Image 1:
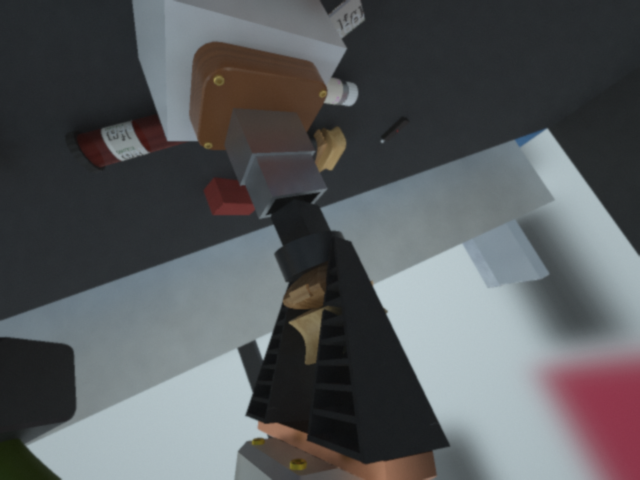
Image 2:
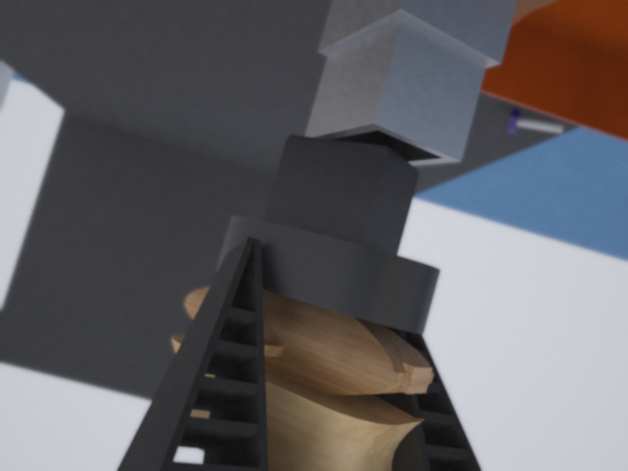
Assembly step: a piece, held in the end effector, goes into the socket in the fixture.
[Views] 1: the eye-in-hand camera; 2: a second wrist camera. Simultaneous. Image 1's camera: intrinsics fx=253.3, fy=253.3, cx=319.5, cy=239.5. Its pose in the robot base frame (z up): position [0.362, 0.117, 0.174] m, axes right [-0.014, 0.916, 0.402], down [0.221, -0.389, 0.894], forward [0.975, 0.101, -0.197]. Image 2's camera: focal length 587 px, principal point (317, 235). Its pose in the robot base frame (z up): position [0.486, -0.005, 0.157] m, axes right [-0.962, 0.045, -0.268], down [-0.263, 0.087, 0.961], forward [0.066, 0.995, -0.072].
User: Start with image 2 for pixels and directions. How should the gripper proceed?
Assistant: Turn the piece 30° counterclockwise, as seen from its rear end. Shift the piece 0.0048 m right. Then push it straight in.
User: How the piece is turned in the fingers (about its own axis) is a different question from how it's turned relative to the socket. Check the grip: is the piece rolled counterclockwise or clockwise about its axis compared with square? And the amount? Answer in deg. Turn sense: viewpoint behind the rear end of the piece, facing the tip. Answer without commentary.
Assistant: 26° clockwise
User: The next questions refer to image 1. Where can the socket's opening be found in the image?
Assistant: (293, 203)
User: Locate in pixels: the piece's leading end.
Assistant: (295, 209)
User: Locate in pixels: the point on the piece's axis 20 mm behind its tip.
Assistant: (310, 242)
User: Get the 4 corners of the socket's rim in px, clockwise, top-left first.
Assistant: (275, 198), (321, 191), (307, 207), (265, 215)
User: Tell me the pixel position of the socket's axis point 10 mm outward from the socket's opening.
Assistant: (300, 220)
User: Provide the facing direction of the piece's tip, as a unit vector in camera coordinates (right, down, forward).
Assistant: [-0.41, -0.89, 0.19]
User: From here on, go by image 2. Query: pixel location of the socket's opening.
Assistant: (376, 149)
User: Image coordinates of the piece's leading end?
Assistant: (354, 151)
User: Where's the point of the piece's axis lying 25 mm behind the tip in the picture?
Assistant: (323, 259)
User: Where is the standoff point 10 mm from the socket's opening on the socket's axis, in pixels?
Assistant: (365, 192)
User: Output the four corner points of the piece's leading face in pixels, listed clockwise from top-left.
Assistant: (291, 134), (387, 146), (417, 169), (326, 156)
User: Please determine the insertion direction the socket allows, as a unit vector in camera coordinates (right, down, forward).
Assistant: [0.27, -0.96, 0.07]
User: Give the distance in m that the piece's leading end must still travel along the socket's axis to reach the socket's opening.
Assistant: 0.0018 m
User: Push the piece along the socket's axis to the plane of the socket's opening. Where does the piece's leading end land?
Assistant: (356, 144)
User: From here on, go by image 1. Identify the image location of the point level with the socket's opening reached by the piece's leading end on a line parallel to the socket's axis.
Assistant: (294, 206)
